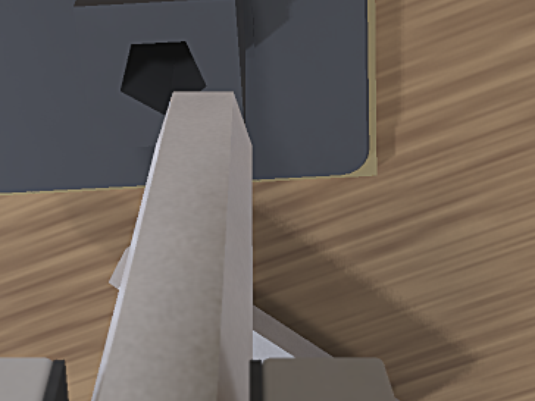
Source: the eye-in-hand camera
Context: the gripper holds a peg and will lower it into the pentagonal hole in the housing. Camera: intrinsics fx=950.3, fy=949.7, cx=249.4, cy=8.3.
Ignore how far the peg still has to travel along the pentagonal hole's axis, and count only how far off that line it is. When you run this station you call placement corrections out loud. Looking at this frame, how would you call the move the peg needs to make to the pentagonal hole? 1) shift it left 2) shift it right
1
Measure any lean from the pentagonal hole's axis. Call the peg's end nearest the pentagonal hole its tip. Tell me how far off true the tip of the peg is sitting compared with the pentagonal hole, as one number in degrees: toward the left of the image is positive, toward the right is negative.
-2°
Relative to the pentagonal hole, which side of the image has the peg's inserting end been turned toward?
Right
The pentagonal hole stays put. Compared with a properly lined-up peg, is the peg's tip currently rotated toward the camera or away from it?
The tip is rotated 10° away from the camera.
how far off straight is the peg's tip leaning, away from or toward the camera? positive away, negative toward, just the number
+10°
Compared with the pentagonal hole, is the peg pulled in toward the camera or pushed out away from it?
Pulled in
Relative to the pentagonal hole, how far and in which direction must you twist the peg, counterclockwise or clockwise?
Twist it 4° counterclockwise.
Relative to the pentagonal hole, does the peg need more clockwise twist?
No.
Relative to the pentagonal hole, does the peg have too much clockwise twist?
Yes.
